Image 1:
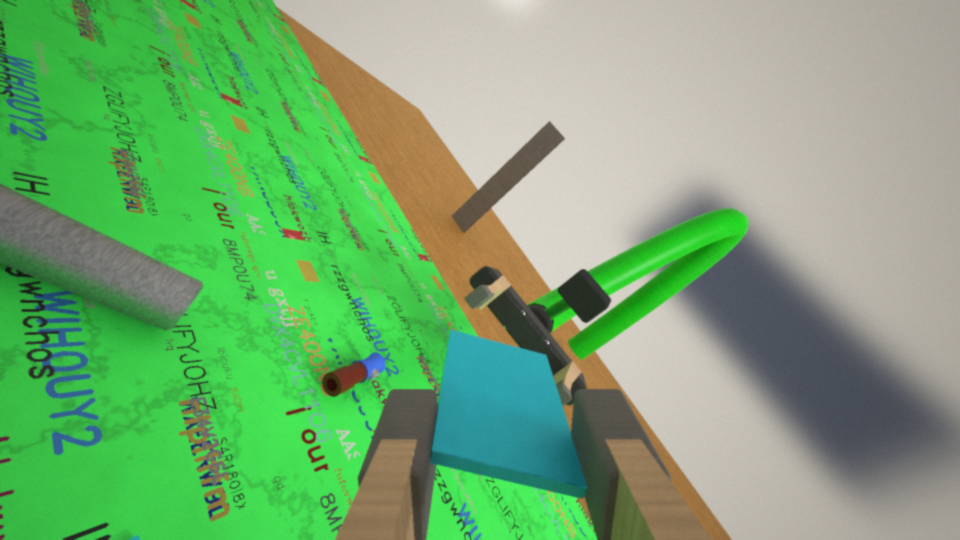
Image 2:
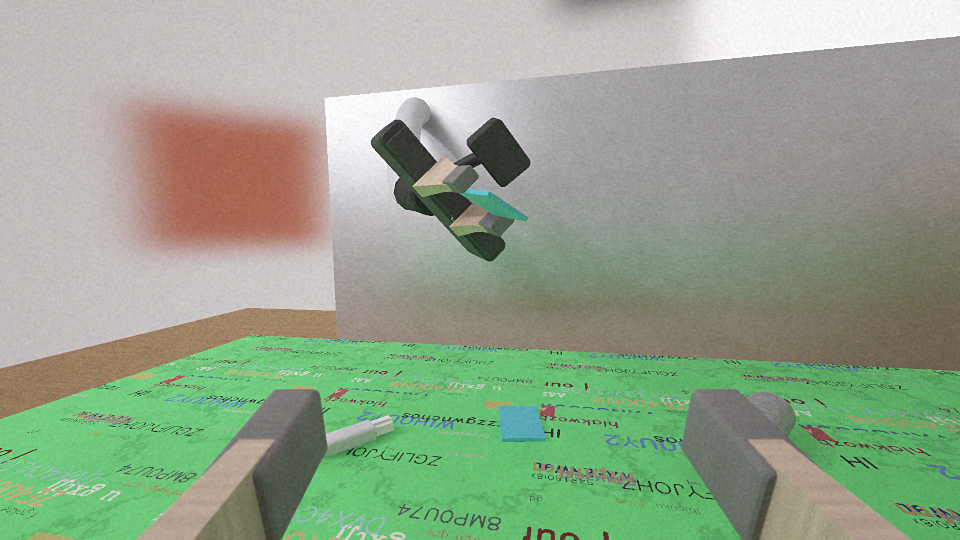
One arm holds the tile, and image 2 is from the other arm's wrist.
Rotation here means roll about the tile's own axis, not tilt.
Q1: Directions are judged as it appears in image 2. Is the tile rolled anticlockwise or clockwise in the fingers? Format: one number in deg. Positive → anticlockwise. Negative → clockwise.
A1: +16
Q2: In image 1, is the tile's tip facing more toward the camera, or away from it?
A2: away
